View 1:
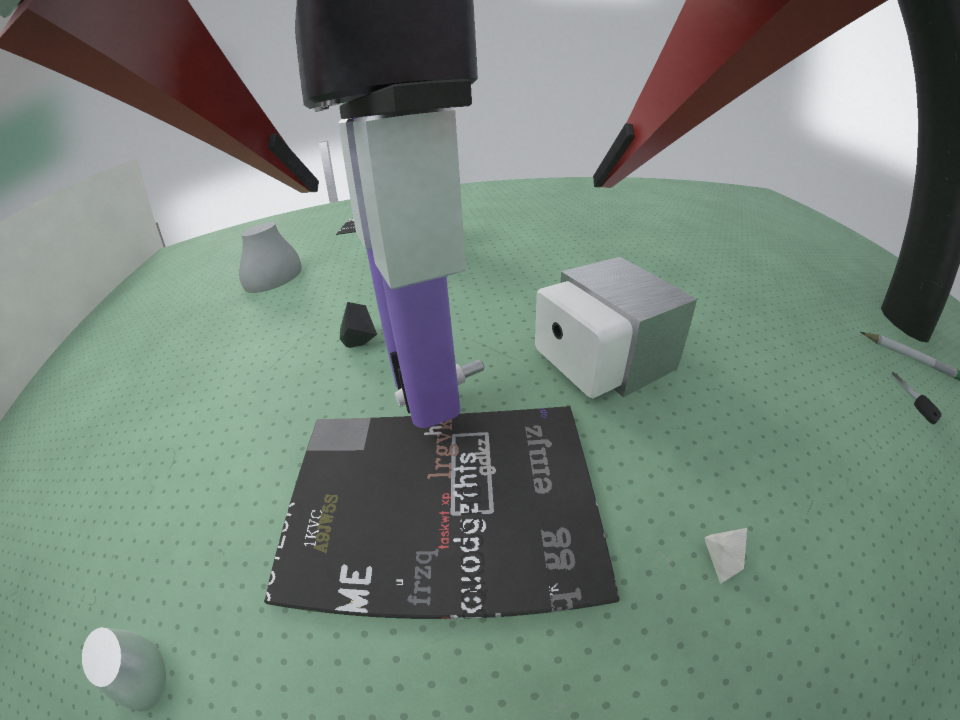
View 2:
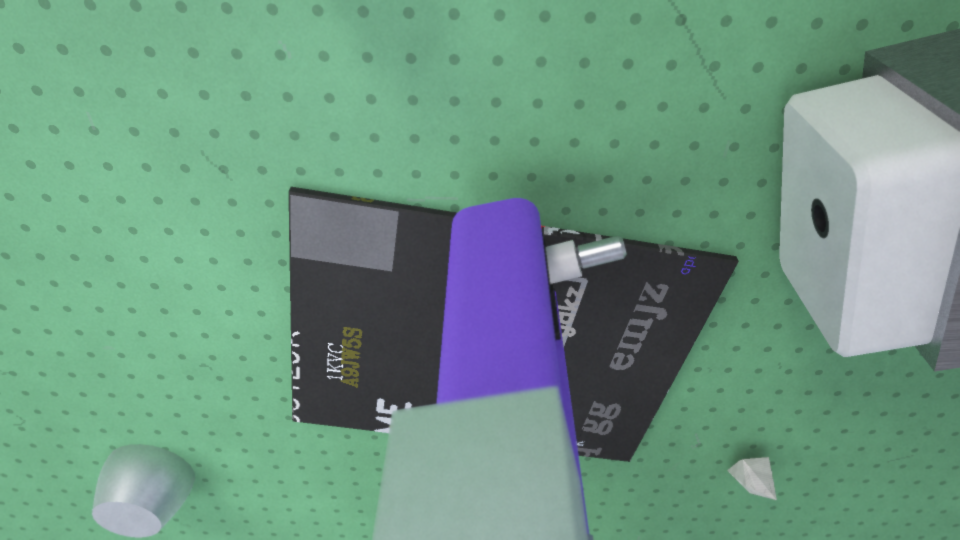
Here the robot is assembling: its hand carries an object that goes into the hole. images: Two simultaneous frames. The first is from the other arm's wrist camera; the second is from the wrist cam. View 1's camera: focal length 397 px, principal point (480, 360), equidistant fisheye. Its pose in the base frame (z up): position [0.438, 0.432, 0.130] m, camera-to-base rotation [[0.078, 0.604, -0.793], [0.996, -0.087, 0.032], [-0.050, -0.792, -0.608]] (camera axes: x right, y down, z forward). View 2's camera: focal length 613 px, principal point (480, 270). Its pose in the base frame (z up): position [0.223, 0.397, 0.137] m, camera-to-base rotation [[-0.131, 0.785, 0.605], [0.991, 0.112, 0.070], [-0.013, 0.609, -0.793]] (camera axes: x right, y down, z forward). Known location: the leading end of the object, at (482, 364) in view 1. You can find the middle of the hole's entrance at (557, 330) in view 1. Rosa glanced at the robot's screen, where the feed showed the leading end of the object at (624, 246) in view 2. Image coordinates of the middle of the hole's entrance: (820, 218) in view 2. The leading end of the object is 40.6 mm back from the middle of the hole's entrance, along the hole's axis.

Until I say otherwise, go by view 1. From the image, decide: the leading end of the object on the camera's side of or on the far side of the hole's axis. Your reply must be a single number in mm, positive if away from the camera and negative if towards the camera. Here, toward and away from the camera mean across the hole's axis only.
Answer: +2.7

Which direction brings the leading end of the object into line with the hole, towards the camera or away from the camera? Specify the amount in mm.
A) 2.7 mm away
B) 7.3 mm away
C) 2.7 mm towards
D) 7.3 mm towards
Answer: C

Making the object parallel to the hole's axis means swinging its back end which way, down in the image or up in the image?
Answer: up

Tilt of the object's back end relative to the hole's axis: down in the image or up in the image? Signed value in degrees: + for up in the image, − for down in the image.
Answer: -2

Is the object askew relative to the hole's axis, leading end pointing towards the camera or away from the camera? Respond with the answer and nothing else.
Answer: away
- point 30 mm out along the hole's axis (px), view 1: (503, 349)
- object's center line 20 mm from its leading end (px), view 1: (441, 381)
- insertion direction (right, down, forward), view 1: [0.89, -0.31, 0.33]
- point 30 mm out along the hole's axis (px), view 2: (676, 247)
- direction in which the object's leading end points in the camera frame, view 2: [0.95, -0.24, -0.21]
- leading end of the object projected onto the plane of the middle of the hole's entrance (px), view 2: (811, 207)
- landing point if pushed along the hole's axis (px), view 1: (556, 337)

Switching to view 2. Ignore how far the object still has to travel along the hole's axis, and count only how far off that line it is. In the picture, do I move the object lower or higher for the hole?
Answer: Move it lower in the picture.
